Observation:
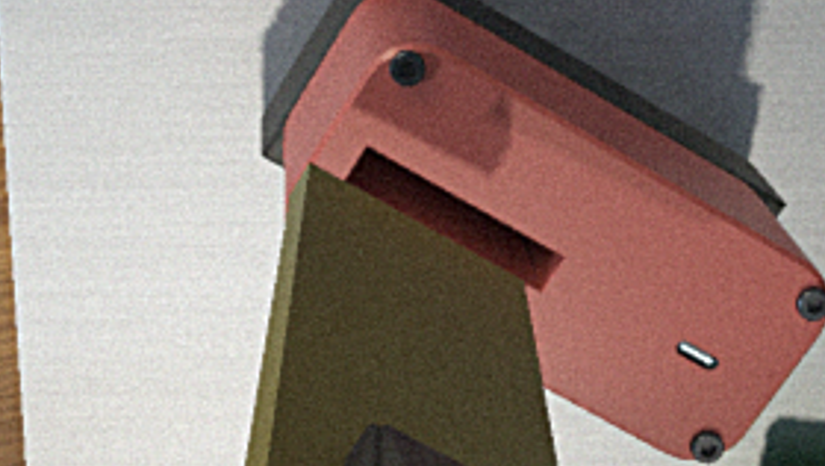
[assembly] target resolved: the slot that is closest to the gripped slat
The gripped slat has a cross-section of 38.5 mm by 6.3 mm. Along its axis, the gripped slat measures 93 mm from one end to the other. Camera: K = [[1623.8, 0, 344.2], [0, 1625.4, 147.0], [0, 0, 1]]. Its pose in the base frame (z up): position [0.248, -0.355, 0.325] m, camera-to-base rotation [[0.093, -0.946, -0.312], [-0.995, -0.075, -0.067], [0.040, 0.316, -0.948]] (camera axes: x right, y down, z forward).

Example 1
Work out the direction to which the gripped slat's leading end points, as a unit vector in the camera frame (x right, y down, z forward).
[0.03, -0.33, 0.94]
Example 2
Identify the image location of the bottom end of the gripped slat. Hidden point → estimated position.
(407, 237)
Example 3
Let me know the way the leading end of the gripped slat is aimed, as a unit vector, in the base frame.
[0.02, -0.07, -1.00]
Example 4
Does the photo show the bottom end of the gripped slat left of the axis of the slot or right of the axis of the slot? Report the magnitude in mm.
8.2 mm left
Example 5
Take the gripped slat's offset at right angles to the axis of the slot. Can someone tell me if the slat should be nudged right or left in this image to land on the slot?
It should be nudged right.
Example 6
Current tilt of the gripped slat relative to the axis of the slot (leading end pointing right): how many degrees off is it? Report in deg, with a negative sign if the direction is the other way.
4
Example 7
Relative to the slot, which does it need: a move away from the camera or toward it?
away
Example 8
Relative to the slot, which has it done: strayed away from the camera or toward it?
toward
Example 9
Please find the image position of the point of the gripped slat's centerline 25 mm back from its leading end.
(409, 306)
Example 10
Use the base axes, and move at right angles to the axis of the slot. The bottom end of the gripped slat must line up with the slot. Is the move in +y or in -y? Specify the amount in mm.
10.4 mm -y
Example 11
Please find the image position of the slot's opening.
(455, 220)
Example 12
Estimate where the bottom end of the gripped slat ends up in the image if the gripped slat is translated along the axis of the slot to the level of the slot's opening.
(397, 189)
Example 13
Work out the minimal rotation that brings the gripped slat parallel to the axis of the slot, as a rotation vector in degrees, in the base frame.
[4, 1, 0]
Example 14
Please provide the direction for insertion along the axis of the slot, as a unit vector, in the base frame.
[0.00, 0.00, -1.00]
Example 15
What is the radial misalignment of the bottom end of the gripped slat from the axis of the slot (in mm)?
11.4
